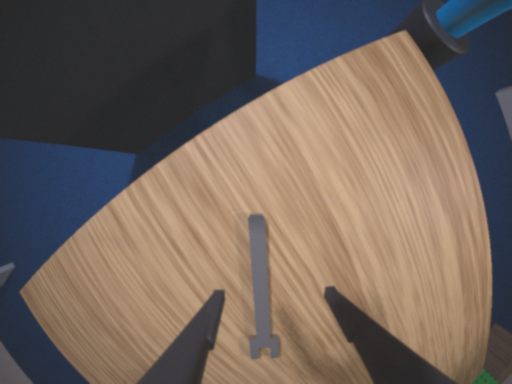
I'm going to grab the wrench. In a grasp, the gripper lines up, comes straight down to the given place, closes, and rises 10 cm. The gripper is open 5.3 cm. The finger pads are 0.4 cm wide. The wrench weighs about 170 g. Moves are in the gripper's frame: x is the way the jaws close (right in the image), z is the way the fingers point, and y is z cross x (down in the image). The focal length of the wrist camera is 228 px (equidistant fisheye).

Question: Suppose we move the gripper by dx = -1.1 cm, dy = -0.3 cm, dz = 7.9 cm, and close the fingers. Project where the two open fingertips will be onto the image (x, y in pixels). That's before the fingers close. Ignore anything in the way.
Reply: [223, 244] and [285, 244]

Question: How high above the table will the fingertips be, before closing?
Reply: 1.2 cm

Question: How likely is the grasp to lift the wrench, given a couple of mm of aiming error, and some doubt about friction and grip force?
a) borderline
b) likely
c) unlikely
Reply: c

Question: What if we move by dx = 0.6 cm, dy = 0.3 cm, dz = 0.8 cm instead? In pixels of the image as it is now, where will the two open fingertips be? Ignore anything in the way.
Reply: [238, 292] and [330, 288]

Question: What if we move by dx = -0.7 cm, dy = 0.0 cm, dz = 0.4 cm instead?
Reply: [212, 291] and [309, 289]

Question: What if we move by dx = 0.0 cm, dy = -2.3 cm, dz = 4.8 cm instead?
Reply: [232, 231] and [307, 230]

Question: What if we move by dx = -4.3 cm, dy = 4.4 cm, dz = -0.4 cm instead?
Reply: [161, 349] and [245, 357]

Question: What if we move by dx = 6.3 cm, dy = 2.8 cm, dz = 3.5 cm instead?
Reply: [321, 300] and [383, 291]

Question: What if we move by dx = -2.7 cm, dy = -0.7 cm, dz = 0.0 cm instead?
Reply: [175, 281] and [274, 284]

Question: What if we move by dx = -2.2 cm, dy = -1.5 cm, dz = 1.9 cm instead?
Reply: [191, 256] and [280, 256]

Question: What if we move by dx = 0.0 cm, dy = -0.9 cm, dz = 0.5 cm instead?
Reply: [225, 275] and [322, 272]
